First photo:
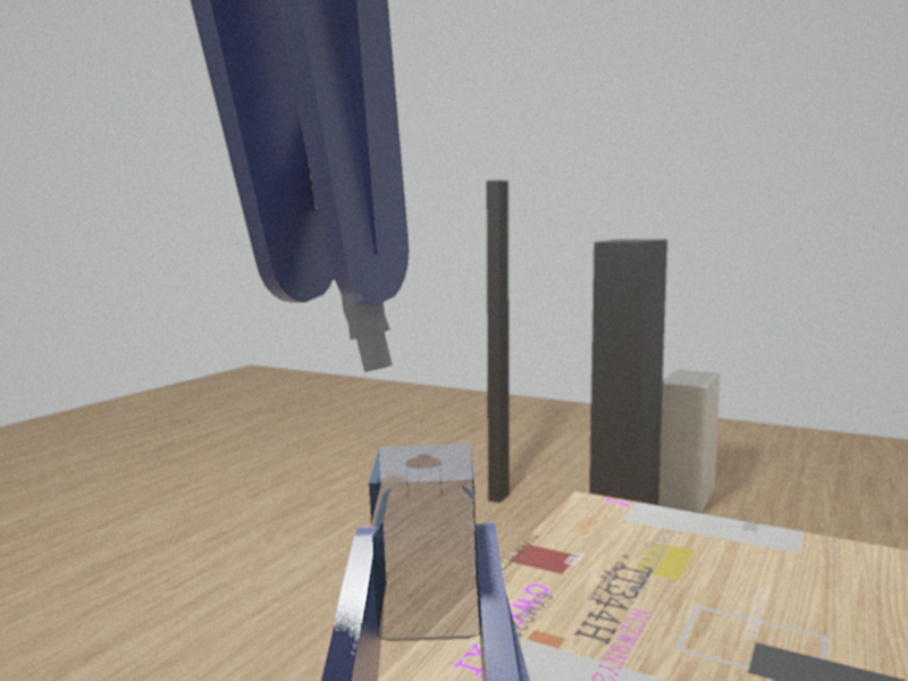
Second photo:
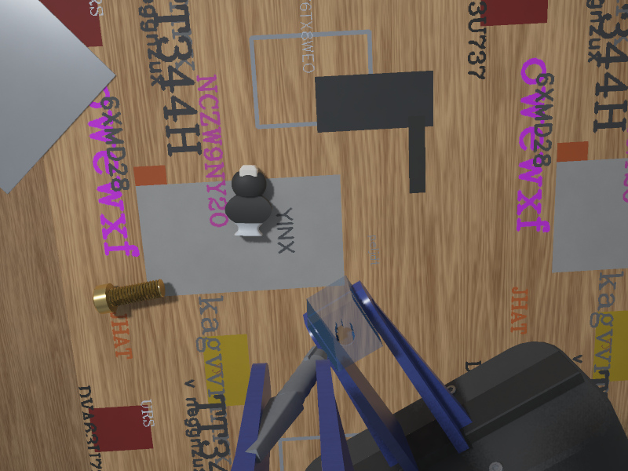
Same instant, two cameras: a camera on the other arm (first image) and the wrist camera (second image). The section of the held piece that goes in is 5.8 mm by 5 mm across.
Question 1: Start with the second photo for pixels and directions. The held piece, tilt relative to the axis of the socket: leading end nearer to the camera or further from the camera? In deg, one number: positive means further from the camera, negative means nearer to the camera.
6

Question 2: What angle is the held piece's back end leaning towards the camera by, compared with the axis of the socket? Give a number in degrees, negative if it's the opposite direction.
6

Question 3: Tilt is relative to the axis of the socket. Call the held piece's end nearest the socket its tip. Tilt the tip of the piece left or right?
Left

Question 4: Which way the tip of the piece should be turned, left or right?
It should be turned to the left.

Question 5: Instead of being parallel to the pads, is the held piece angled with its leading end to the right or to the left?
right

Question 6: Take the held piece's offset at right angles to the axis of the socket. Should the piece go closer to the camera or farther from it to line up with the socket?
Farther

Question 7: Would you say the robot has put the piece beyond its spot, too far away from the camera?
No

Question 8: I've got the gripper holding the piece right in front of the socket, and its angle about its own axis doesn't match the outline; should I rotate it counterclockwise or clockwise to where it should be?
Rotate it 9° counterclockwise.
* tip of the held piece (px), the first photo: (378, 369)
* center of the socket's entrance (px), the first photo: (423, 462)
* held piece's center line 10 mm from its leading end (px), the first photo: (364, 311)
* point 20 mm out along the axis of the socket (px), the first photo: (417, 343)
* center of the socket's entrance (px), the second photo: (345, 336)
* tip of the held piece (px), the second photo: (318, 356)
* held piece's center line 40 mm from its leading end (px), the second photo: (269, 428)
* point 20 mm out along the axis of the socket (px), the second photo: (351, 366)
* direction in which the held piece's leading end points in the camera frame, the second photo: [0.28, -0.14, 0.95]
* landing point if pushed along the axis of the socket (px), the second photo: (317, 335)
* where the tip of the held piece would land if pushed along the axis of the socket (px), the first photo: (383, 453)
